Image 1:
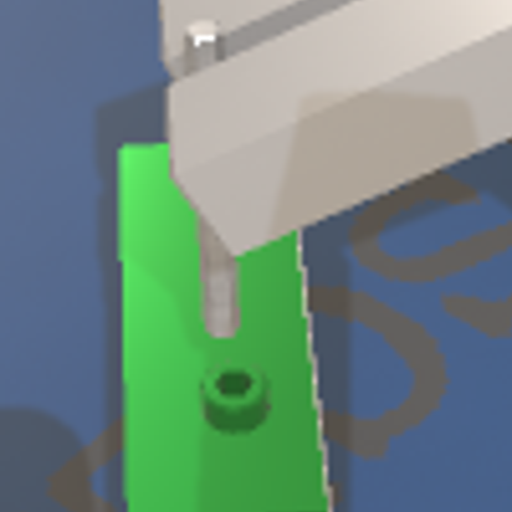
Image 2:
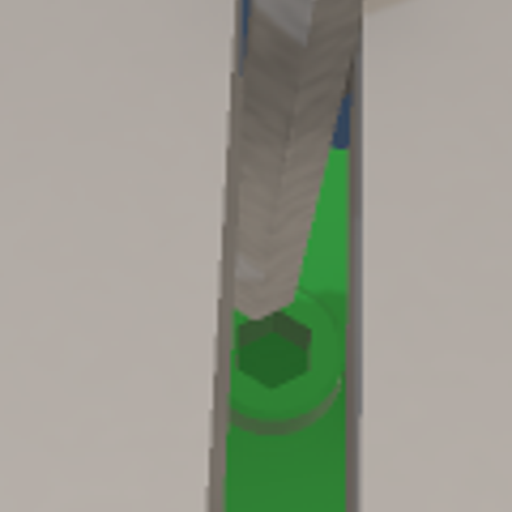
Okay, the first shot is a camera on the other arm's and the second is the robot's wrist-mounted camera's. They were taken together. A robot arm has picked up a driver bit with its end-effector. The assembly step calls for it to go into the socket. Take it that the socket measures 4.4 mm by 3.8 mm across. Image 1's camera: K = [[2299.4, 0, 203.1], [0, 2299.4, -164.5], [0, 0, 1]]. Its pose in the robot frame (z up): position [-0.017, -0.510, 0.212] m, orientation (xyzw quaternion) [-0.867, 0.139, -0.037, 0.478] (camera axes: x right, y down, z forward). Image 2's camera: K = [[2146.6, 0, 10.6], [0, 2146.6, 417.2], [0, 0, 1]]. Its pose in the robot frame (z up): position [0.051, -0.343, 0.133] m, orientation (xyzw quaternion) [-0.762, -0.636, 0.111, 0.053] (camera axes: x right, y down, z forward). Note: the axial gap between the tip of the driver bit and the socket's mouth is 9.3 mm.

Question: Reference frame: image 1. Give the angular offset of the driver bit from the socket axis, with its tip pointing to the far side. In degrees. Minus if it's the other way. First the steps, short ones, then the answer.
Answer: If it were straight, the driver bit would be seen about 45° from end-on
It's seen about 47° from end-on
Its back end leans 47 - 45 = 2° to the far side, so its tip points to the near side
So: -2
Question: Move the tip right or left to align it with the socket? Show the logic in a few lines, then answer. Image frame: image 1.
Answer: Tip at (222, 328), socket at (234, 383)
Gap along the axis ≈ 9.3 mm
Pushed straight in, it lands at (227, 390)
Its miss has a component of 6.9 px left
Scale that way ≈ 9.14 px/mm
Offset = 6.9 / 9.14 = 0.8 mm
So: right
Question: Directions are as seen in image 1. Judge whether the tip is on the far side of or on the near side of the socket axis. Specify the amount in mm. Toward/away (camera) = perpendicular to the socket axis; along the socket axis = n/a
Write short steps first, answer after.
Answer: Image 1: tip at (222, 328), socket at (234, 383)
Image 2: tip at (257, 282), socket at (273, 348)
Let g be the gap along the axis, d the offset away from image 1's camera, and s the offset to the right in image 1
s ≈ -0.8 mm
In image 1 it looks 5.8 mm out along the axis: 0.69 g + 0.72 d = 5.8
In image 2 it looks -1.0 mm across the axis (right is positive): 1.0 d + 0.04 s = -1.0
Solving: g = 9.4 mm, d = -1.0 mm
So: near side, 1.0 mm
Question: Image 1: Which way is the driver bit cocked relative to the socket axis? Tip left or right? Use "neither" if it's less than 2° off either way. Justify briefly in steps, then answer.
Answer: Tip at (222, 328)
30 mm back along its center line: (208, 105)
If it were straight, that would be at (203, 112)
The difference has a component of 6.0 px right
At about 9.98 px/mm, that's 6.0 / 9.98 = 0.6 mm
Its back end leans asin(0.6 / 30) = 1° that way, so its tip points left
So: neither
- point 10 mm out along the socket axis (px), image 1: (228, 317)
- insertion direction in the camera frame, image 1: [0.07, 0.84, 0.54]
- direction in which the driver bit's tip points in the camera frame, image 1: [0.05, 0.86, 0.51]
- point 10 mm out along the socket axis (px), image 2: (276, 294)
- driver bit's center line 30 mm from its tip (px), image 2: (297, 49)
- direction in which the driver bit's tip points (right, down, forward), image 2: [0.07, 0.20, 0.98]
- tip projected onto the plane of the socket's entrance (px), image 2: (255, 333)
